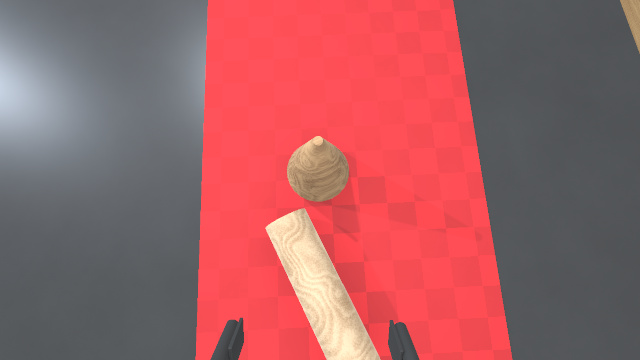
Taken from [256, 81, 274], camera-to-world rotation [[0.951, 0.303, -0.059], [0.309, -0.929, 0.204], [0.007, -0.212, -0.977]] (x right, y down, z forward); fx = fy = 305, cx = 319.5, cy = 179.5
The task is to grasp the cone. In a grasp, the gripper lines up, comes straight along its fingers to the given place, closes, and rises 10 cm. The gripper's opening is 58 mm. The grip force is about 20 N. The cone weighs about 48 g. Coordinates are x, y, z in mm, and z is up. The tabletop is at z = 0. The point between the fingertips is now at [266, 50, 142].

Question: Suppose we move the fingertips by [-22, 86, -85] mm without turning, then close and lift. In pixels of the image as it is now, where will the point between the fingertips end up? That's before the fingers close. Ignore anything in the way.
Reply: [325, 169]

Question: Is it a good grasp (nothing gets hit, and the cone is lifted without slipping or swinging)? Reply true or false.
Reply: false
